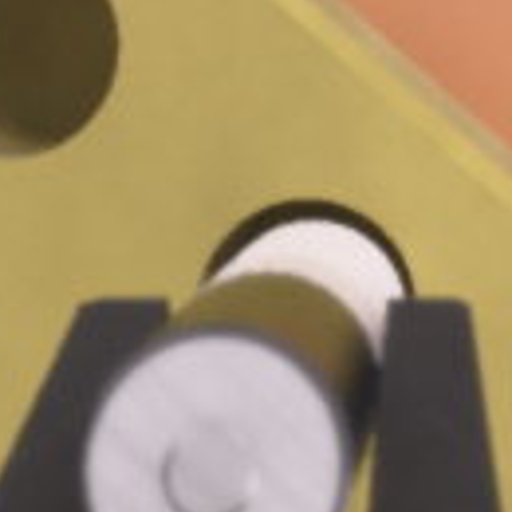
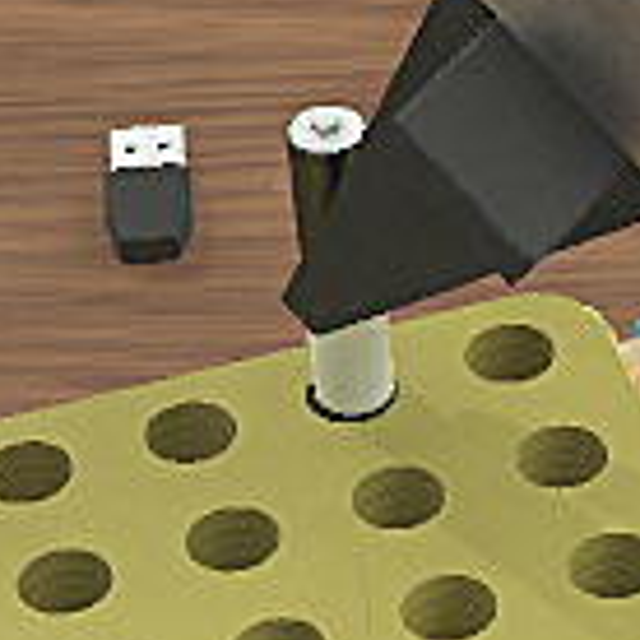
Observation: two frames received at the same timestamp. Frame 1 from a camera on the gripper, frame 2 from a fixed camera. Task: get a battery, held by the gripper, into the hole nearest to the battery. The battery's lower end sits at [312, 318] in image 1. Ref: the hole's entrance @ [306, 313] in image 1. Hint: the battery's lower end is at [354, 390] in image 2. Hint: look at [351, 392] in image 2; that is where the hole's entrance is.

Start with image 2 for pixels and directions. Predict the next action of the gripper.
It's lined up and straight, so push it straight in.
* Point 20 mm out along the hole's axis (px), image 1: [269, 367]
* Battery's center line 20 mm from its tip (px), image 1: [276, 373]
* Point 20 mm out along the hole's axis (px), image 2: [339, 277]
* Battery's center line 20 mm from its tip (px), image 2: [342, 275]
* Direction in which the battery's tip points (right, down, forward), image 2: [0.03, 0.72, 0.69]
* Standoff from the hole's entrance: 0 mm
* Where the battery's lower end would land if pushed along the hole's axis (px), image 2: [354, 391]
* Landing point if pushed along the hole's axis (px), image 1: [312, 318]
